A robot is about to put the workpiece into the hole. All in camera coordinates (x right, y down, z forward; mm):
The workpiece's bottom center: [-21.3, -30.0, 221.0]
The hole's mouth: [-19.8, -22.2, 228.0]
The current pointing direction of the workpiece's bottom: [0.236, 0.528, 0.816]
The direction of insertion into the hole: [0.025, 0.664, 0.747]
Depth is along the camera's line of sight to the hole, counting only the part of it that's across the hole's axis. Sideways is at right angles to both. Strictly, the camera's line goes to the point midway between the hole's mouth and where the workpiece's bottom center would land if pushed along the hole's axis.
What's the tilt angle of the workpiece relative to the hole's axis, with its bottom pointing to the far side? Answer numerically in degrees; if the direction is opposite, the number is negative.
7

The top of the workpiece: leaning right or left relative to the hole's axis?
left

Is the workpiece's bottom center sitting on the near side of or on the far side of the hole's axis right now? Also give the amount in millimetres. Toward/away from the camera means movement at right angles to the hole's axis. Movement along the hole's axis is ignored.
far side, 1.3 mm

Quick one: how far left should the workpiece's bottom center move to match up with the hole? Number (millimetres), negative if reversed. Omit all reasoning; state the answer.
-1.0
